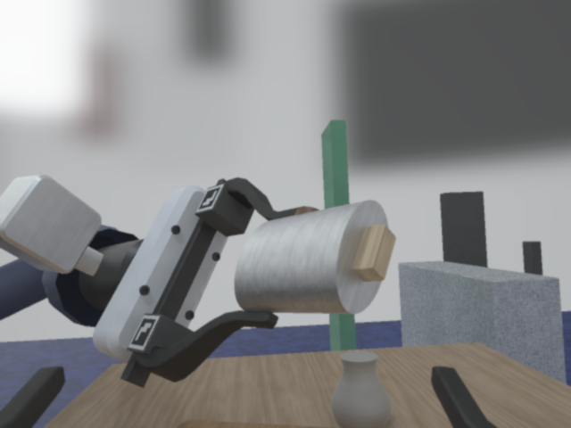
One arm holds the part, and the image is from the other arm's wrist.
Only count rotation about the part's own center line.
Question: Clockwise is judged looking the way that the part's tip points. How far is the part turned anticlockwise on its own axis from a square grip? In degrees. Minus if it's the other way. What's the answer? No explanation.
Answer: 4
